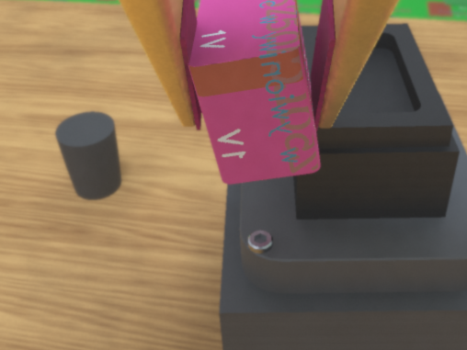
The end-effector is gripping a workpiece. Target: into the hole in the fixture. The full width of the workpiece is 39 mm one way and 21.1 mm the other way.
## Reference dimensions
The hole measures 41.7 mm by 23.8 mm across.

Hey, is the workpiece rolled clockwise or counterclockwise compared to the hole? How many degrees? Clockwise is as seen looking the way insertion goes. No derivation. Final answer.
0 deg
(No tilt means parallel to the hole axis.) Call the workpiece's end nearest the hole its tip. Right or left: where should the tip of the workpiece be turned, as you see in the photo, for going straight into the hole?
left
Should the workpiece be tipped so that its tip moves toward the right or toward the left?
Its tip should move toward the left.
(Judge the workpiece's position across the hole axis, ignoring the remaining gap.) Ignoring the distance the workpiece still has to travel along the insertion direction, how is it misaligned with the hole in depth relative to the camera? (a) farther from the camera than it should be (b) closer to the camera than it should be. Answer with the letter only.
b
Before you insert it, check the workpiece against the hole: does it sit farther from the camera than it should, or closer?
Closer
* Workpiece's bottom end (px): (269, 123)
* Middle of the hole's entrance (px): (363, 68)
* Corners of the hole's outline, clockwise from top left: (314, 33), (392, 32), (424, 111), (327, 113)
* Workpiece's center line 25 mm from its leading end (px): (249, 29)
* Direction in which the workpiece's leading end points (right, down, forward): [0.19, 0.81, 0.55]
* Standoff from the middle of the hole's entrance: 3.3 mm
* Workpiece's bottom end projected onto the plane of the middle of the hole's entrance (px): (269, 134)
